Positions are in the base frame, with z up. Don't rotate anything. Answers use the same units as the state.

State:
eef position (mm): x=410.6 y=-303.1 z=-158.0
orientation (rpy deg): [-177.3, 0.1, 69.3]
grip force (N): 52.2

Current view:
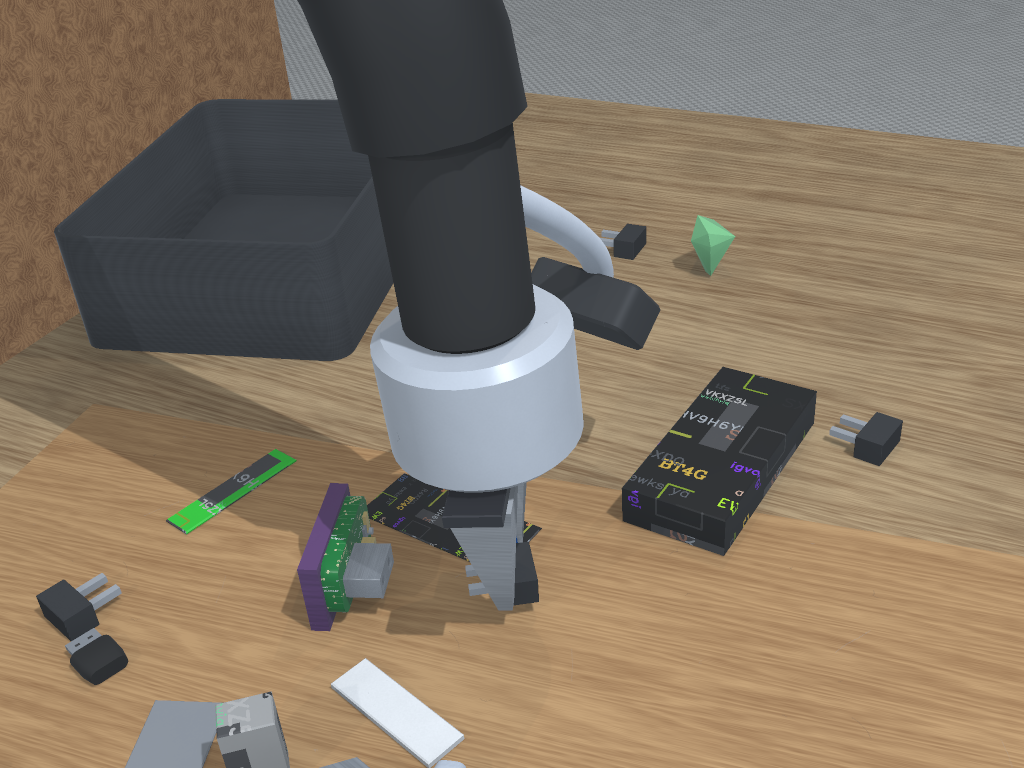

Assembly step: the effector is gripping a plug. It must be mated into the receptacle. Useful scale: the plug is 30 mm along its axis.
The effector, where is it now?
x=410.6 y=-303.1 z=-158.0
